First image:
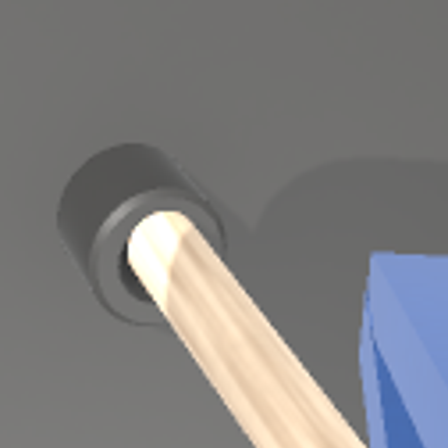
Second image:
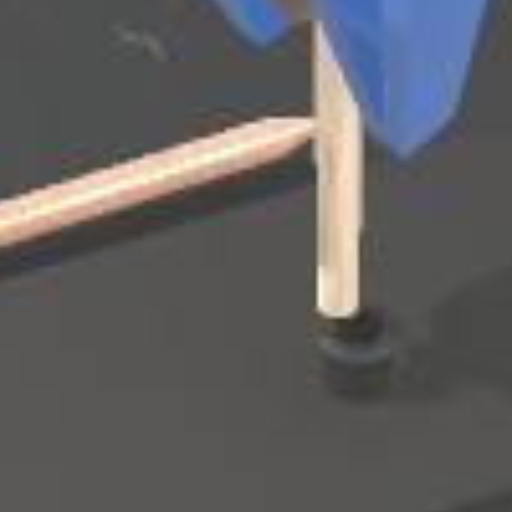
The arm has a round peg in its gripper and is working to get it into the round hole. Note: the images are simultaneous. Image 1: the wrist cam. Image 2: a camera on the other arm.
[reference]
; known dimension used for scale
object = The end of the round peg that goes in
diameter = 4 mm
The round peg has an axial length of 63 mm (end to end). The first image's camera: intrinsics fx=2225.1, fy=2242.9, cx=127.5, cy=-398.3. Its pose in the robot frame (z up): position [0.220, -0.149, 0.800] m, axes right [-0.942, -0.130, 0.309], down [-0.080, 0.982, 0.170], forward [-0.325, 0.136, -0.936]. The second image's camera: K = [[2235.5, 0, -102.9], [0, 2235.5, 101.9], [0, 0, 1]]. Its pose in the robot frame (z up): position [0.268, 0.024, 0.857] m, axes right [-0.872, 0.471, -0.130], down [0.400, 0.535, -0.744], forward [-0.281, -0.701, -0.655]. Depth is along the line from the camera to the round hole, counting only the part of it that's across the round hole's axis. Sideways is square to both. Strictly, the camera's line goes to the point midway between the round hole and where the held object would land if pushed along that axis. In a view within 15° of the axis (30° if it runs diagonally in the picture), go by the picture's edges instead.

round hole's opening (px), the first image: (160, 260)
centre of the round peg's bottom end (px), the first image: (162, 246)
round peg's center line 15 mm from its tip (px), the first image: (263, 384)
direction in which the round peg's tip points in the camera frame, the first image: [-0.31, -0.17, 0.94]
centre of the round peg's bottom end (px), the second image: (338, 302)
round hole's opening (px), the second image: (359, 327)
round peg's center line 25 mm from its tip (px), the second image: (338, 113)
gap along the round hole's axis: 2.4 mm
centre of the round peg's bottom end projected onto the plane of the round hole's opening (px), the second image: (338, 319)
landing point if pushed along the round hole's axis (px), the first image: (148, 226)
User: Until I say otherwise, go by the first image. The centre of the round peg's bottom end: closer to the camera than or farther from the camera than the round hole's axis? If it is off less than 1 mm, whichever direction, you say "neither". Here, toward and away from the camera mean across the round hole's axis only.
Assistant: closer
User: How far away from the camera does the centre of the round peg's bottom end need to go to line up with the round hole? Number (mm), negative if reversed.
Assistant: 2.2
